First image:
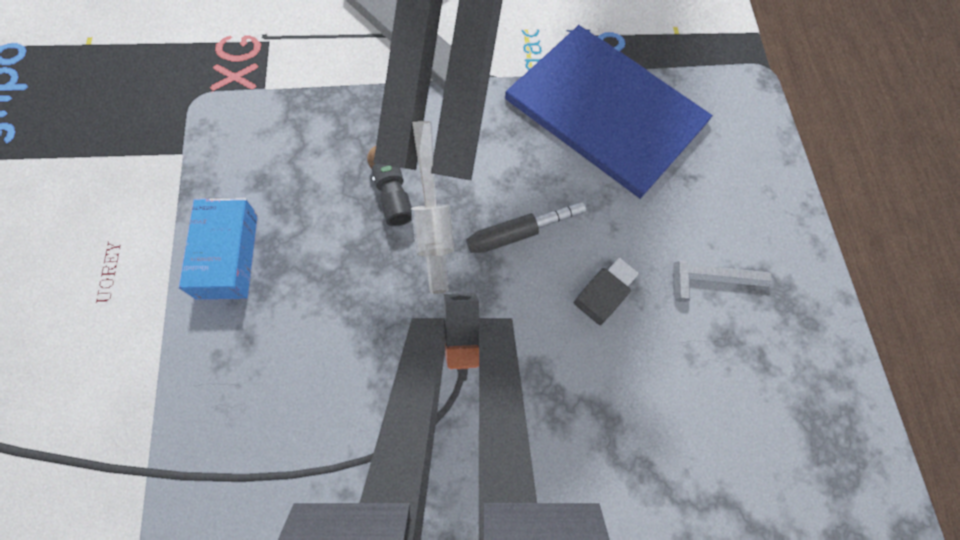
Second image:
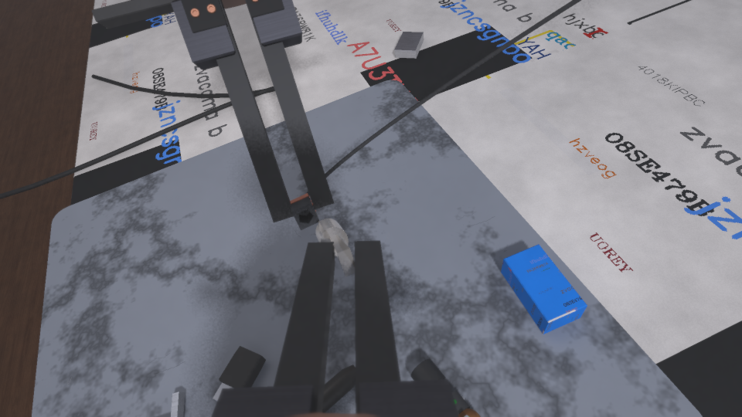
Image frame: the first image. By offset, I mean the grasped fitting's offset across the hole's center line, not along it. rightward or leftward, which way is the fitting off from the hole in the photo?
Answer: leftward
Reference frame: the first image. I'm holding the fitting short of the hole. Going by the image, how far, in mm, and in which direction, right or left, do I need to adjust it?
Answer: 8 mm, right
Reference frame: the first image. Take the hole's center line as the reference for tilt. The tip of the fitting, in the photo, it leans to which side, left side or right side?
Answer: right
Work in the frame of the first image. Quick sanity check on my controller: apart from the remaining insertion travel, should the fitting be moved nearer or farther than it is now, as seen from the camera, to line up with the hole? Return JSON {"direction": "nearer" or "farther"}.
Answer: {"direction": "nearer"}
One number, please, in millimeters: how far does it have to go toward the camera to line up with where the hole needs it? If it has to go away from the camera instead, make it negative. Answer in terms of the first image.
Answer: +8 mm
